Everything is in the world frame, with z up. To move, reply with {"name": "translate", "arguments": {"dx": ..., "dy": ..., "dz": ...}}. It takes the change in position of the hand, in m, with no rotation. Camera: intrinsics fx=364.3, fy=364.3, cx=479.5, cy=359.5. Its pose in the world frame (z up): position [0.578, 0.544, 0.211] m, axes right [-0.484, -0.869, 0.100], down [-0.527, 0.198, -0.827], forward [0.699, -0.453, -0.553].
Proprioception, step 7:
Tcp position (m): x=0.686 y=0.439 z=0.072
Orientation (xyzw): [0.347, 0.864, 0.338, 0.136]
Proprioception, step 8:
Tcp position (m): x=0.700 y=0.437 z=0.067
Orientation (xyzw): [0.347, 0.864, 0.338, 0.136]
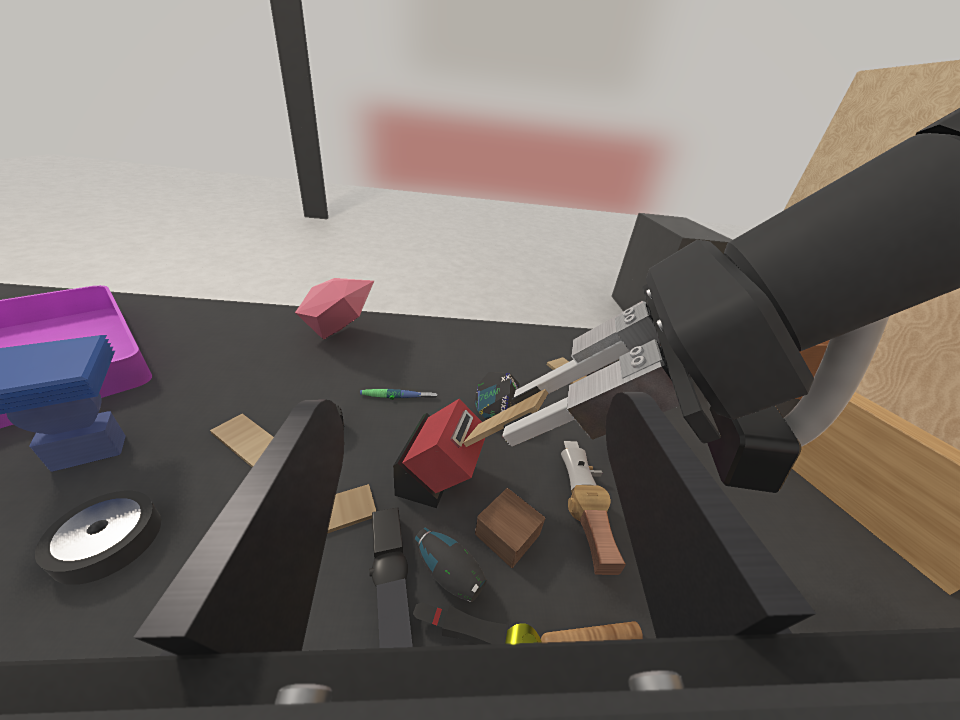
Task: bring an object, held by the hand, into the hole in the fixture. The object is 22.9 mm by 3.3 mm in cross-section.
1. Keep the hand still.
{"name": "translate", "arguments": {"dx": 0.000, "dy": 0.000, "dz": 0.000}}
